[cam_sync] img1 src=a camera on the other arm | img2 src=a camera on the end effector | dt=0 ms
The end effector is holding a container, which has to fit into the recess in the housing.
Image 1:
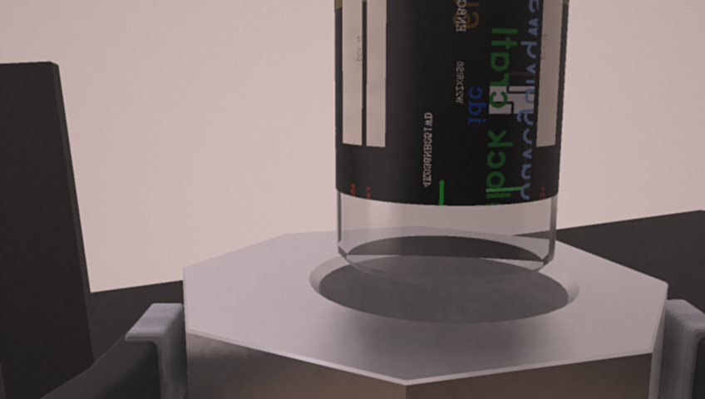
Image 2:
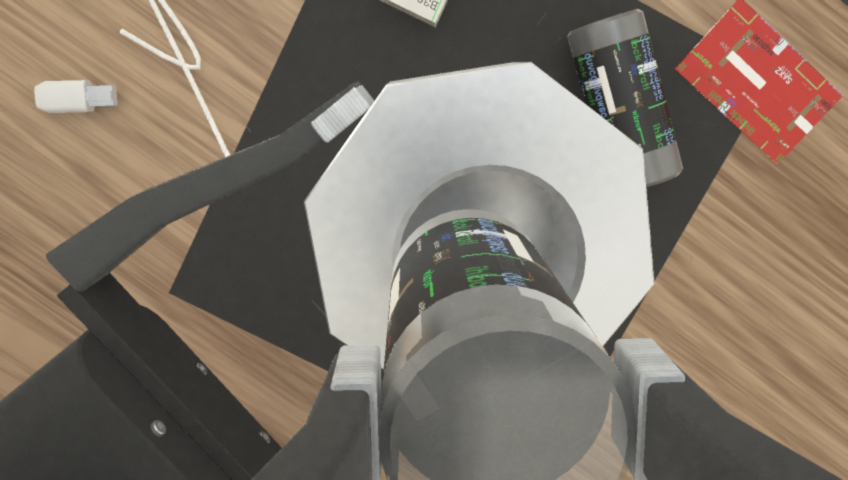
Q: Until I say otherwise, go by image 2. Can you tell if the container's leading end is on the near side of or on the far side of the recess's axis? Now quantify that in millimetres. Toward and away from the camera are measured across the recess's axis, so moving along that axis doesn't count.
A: 1.9 mm to the far side
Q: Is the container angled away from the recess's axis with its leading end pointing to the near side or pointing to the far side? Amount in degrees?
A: 0°
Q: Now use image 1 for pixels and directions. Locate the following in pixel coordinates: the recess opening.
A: (440, 276)
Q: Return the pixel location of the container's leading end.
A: (442, 256)
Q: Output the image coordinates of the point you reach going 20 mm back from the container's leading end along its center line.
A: (445, 157)
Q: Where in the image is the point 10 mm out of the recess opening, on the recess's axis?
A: (441, 230)
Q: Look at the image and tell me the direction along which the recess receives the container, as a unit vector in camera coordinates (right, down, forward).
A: [0.00, 0.98, 0.17]
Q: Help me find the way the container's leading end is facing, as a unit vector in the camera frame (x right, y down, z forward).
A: [0.00, 0.98, 0.17]
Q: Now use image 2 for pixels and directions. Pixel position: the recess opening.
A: (489, 261)
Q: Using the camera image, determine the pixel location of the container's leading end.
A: (467, 282)
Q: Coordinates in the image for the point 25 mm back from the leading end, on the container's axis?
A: (474, 309)
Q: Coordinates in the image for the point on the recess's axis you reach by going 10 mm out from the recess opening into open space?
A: (492, 270)
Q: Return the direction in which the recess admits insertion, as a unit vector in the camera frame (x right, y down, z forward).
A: [-0.02, -0.23, 0.97]
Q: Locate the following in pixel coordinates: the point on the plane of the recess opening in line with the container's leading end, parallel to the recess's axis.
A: (465, 275)
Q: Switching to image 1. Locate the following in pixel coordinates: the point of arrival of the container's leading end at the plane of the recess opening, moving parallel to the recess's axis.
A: (441, 287)
